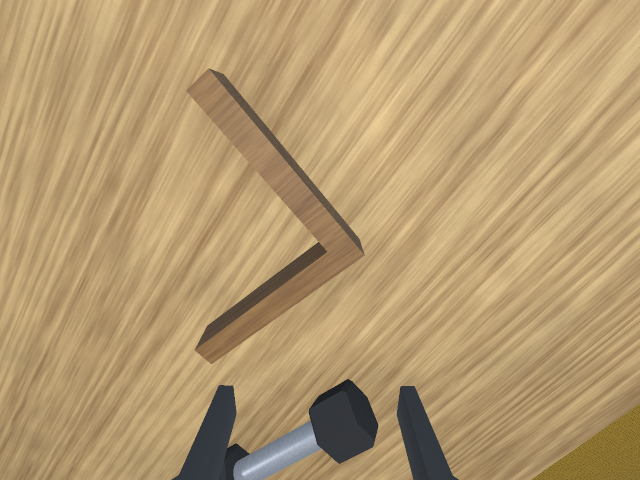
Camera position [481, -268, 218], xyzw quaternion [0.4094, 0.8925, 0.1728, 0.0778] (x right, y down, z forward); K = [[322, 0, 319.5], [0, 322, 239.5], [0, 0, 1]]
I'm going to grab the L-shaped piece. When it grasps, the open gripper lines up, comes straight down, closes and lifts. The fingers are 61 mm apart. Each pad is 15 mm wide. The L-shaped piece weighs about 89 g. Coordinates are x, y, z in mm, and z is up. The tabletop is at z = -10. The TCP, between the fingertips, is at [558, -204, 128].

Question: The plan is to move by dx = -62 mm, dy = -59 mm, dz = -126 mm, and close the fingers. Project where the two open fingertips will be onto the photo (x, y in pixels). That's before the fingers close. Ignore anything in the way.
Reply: [263, 135] and [358, 136]

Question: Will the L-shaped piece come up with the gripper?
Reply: No.

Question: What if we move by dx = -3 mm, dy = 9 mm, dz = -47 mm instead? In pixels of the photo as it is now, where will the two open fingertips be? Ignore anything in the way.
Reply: [274, 328] and [392, 329]

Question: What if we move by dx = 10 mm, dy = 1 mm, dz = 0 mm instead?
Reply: [222, 415] and [381, 415]
